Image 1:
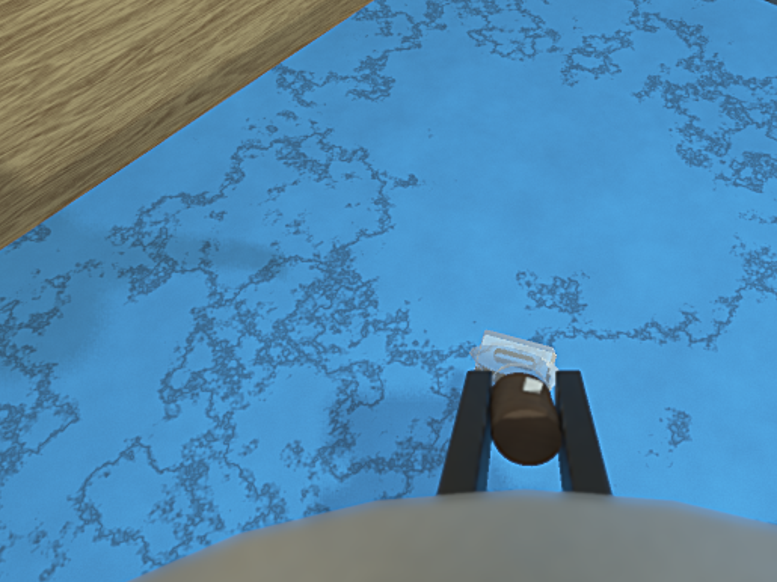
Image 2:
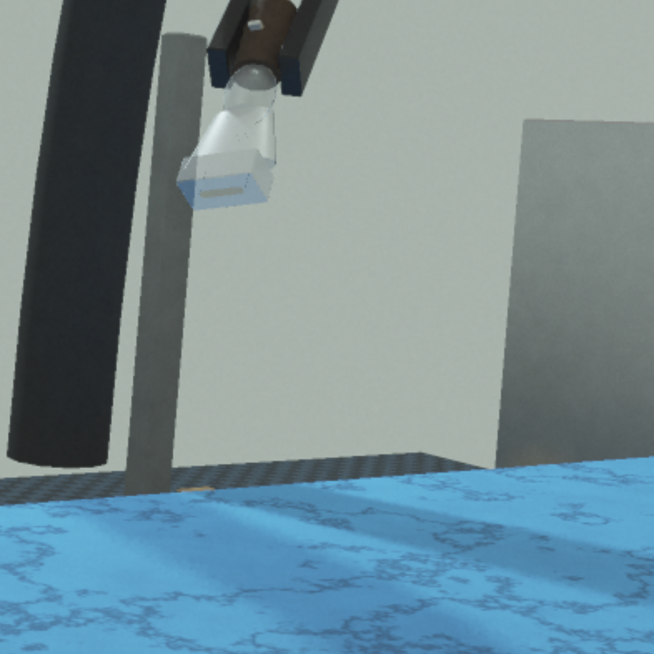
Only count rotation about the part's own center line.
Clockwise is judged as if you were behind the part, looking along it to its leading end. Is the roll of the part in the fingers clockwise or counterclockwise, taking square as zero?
clockwise

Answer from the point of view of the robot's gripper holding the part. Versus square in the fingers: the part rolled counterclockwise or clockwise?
clockwise
